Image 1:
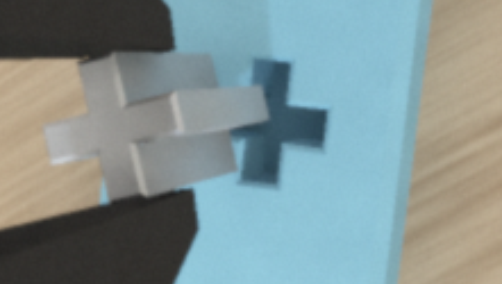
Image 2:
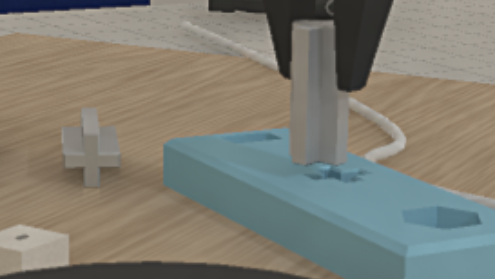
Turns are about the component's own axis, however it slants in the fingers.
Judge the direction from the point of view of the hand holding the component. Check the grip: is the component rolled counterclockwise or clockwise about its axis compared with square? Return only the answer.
counterclockwise

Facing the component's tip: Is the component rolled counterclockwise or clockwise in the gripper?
clockwise
